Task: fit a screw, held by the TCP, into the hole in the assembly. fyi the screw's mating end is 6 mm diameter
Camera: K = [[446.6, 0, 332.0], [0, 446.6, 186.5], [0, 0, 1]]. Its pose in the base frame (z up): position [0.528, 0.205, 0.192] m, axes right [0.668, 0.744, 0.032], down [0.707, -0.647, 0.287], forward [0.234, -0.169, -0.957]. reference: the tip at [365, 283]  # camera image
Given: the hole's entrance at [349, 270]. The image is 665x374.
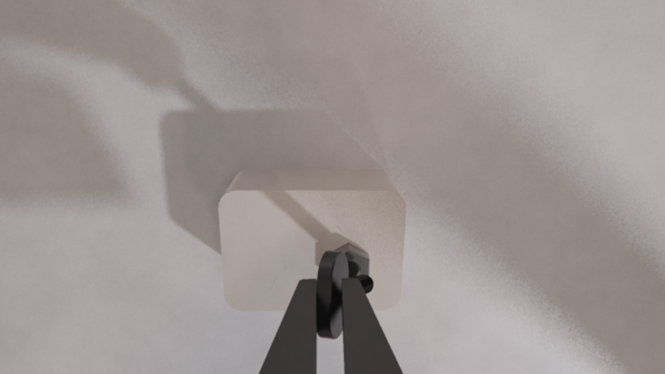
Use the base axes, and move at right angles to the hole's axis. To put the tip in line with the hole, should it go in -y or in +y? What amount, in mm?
-y, 2.4 mm

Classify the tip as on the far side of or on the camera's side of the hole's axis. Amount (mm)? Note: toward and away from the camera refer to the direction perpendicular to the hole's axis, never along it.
far side, 2.3 mm

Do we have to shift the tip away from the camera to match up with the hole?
no

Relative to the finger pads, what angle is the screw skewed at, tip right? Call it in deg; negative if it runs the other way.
18

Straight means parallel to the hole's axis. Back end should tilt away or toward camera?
away

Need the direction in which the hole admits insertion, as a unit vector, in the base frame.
[0.00, 0.00, -1.00]

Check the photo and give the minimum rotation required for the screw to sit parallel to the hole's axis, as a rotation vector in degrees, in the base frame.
[1, 31, 0]

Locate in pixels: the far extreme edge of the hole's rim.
[350, 279]

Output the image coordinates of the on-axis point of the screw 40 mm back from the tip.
[323, 296]

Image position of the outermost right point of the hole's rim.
[358, 269]

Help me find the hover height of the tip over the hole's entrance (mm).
5.9 mm

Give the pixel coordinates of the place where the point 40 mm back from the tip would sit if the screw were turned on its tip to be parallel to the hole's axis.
[382, 370]

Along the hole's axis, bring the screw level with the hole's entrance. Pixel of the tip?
[363, 275]

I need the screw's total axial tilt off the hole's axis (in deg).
31°

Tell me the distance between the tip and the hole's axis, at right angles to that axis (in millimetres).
4.9 mm
